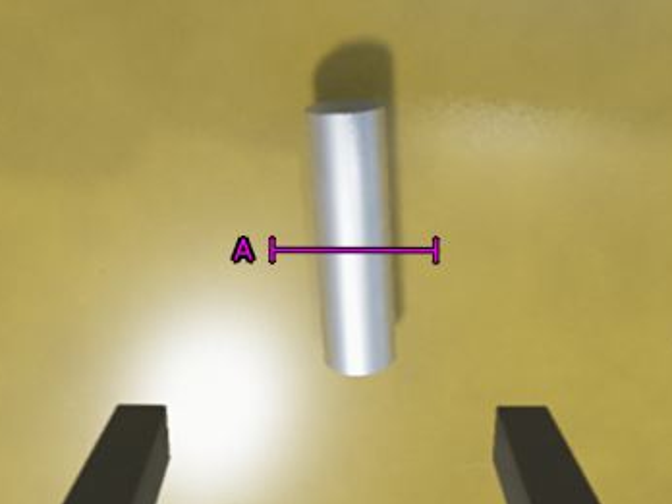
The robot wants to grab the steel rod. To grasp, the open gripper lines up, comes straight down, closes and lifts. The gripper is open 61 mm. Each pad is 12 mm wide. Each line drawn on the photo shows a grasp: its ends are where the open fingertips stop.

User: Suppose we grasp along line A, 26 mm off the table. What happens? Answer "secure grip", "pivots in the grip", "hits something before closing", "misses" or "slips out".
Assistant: slips out
